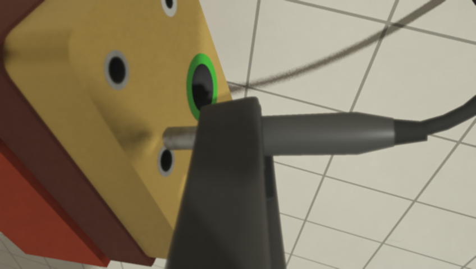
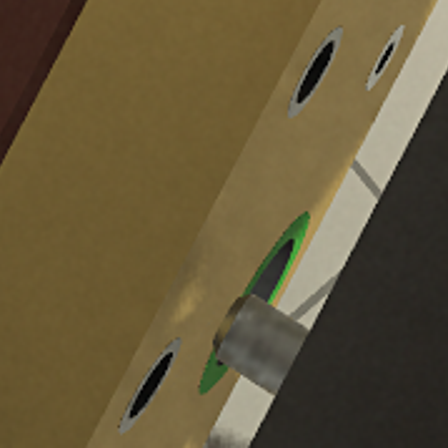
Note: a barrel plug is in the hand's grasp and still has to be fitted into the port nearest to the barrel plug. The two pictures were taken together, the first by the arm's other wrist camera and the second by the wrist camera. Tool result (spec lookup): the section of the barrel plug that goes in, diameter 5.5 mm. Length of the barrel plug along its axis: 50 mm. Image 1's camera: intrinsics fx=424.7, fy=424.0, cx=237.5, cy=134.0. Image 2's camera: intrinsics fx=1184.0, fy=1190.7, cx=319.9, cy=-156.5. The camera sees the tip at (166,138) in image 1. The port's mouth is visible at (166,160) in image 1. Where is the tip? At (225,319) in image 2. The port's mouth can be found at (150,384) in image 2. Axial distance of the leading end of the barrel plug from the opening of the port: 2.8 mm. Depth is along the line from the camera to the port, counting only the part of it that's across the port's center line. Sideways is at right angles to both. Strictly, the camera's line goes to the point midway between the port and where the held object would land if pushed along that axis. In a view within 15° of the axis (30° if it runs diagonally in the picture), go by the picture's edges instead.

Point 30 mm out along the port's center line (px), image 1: (282,166)
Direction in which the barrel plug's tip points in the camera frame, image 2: [-0.86, -0.46, 0.21]
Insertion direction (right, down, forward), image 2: [-0.85, -0.45, 0.28]
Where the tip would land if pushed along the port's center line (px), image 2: (196,299)
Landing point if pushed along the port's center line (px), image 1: (155,138)
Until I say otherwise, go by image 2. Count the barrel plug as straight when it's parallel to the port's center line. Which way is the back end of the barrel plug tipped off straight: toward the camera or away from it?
The back end is tipped away from the camera.
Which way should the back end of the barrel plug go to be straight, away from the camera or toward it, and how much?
Toward the camera, 3.8 degrees.
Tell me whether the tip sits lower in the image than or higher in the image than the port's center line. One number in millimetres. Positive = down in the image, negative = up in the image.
-7.1
